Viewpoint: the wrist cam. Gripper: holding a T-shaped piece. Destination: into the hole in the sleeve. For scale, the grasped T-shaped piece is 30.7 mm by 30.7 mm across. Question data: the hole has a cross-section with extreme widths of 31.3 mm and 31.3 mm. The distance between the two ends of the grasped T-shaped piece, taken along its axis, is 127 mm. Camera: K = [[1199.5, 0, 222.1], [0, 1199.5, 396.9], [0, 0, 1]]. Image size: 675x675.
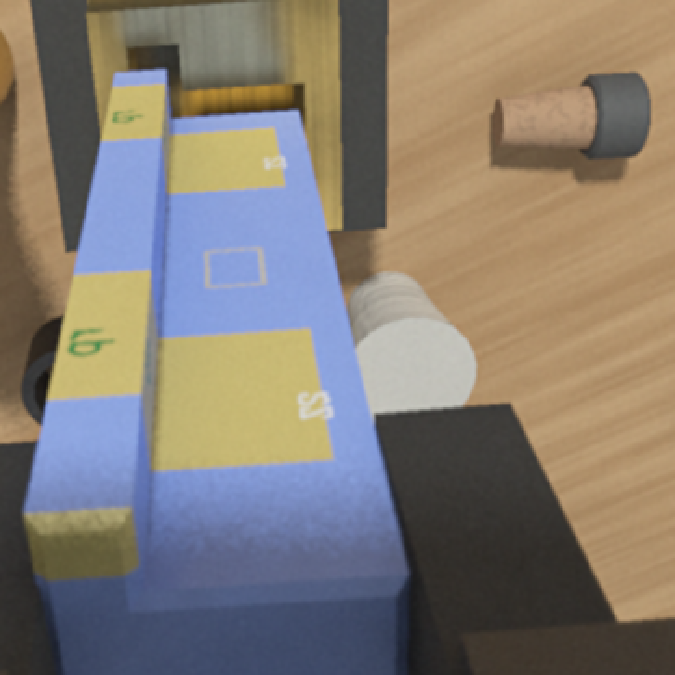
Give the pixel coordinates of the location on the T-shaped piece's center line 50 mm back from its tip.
x=216, y=271
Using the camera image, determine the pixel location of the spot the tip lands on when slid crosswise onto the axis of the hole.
x=223, y=146
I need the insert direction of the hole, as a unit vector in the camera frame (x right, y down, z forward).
[-0.04, -0.51, 0.86]
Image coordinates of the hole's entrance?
x=220, y=126
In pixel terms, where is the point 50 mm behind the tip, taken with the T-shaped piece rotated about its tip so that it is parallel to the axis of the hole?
x=223, y=271
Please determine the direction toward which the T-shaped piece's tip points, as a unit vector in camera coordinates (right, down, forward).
[-0.02, -0.51, 0.86]
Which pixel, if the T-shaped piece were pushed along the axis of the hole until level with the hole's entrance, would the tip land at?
x=210, y=131
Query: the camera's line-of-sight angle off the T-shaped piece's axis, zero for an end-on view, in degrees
19°
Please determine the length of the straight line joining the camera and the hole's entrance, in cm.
22.6 cm
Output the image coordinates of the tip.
x=212, y=151
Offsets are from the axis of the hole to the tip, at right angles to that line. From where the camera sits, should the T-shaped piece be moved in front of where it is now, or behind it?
in front
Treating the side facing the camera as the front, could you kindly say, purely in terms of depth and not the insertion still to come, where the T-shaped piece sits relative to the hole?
Behind it
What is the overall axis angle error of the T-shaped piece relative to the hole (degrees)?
1°
